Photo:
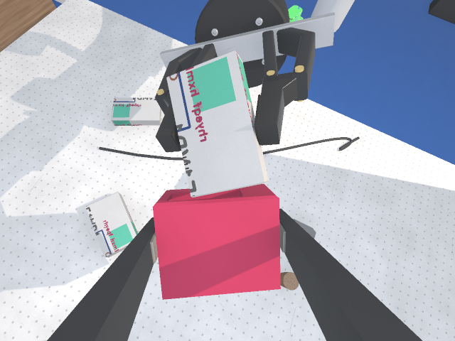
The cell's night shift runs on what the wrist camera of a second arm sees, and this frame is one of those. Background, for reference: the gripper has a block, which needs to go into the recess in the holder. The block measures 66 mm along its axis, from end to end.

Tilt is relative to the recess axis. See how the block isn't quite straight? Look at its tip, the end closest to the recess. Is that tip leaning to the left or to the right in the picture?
Right
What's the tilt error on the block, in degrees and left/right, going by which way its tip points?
8° right
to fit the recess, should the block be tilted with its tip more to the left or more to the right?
left
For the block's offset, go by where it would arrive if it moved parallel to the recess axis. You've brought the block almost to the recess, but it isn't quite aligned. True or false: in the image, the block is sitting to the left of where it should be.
False
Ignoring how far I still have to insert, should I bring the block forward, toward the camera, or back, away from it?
I should bring it back.
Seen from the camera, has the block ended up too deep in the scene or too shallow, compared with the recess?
Too shallow
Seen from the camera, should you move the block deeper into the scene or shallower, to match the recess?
Deeper
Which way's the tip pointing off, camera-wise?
Toward the camera.
